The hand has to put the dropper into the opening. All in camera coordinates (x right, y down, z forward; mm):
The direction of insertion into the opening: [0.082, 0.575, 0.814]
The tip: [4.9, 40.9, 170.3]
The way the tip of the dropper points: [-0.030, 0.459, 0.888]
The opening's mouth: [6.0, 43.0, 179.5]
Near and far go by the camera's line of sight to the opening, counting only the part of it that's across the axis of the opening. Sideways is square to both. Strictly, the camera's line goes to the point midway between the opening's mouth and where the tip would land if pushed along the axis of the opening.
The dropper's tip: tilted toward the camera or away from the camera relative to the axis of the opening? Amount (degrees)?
Away, 9°
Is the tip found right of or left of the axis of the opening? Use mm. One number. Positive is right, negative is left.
-0.8
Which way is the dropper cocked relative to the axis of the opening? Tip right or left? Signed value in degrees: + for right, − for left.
-5
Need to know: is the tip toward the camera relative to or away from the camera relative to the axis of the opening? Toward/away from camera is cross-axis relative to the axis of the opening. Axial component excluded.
Toward
